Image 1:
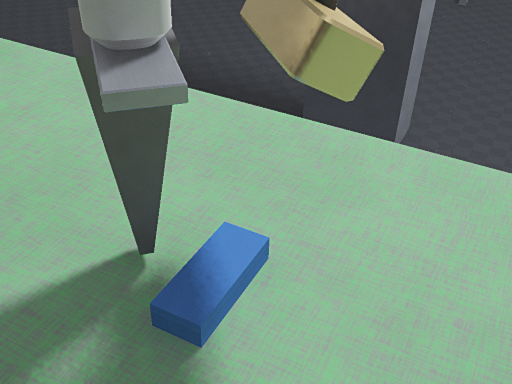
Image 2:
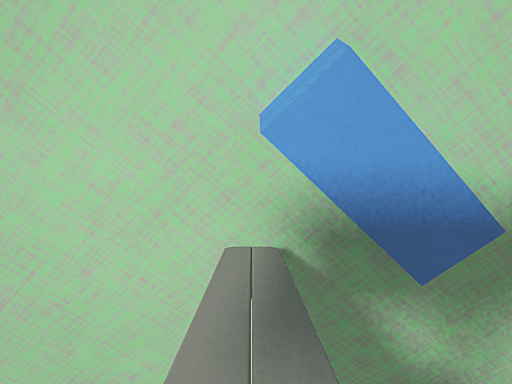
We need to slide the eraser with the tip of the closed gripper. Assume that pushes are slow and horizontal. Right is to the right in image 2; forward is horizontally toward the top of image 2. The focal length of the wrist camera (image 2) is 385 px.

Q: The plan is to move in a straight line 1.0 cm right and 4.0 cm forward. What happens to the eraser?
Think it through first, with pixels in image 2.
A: The push goes from (251, 254) to (298, 100).
In image 2, it goes mostly up.
The center of mass is at (383, 173). Projected to the push's height, it's at (380, 170).
The push's line passes left of the center of mass.
Pushing up, left of the center of mass, turns it clockwise.
Answer: It slides, and turns clockwise by about 25° (seen from above).

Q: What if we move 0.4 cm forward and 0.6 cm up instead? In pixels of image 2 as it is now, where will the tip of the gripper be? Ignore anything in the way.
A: (251, 255)

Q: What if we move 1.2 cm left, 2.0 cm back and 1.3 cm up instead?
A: (205, 347)
